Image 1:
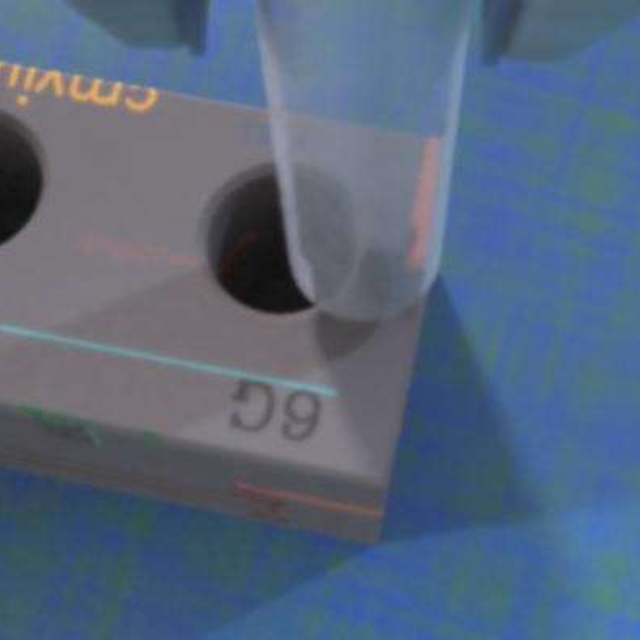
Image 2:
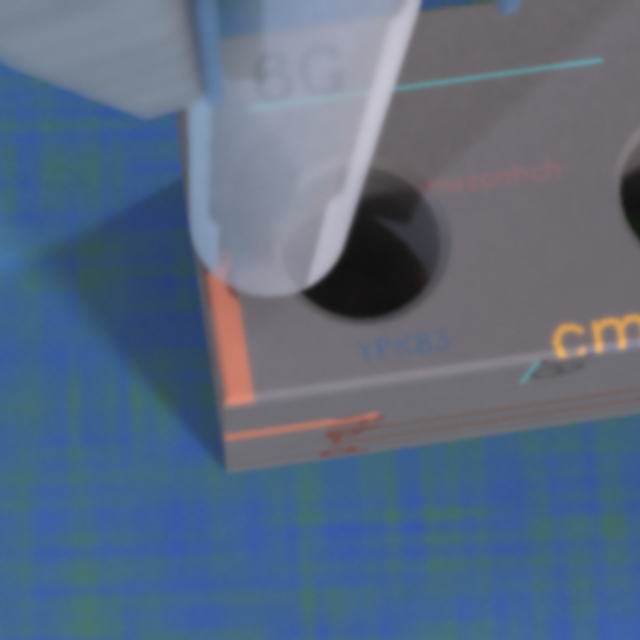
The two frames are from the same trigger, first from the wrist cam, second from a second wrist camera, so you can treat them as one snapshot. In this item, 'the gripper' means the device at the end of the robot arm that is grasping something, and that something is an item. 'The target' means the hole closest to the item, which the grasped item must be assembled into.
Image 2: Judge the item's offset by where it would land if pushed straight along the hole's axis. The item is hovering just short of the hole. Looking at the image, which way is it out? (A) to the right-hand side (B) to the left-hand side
B
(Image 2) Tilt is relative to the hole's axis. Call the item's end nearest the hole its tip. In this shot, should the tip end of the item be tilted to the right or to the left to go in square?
It should be tilted to the right.
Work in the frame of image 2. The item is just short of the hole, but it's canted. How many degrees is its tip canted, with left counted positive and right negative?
+2.2°
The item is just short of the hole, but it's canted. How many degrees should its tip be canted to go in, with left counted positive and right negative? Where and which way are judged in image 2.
-2.2°
